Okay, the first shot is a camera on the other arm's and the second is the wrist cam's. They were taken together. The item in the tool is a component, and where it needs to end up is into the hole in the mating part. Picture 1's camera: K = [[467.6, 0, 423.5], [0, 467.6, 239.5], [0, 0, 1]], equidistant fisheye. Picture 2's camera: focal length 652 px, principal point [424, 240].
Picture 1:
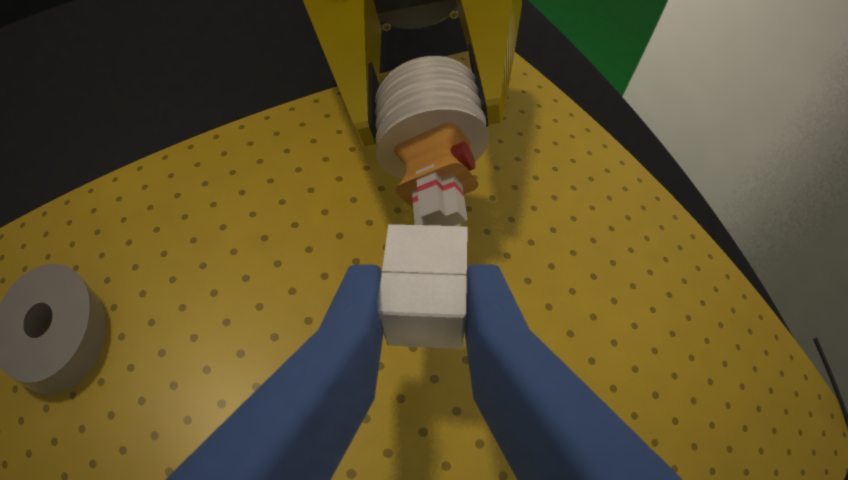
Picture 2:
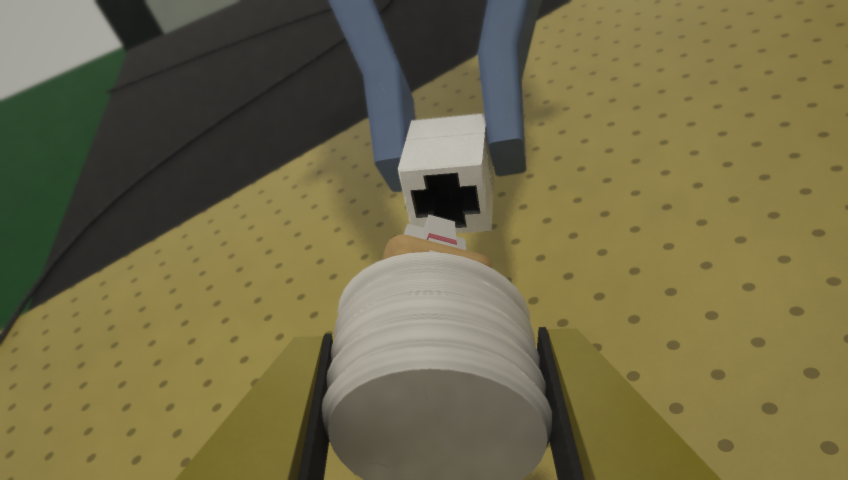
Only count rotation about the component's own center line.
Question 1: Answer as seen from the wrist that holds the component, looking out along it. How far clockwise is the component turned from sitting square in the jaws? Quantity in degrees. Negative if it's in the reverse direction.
20
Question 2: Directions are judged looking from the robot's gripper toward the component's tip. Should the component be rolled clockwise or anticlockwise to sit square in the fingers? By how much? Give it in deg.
Anticlockwise, 20 deg
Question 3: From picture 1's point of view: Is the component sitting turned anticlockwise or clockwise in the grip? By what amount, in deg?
Anticlockwise, 20 deg
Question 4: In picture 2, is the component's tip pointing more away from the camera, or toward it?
Away
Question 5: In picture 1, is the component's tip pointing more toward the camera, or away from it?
Toward
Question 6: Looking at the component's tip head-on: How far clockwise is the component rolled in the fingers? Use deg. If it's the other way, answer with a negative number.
-20
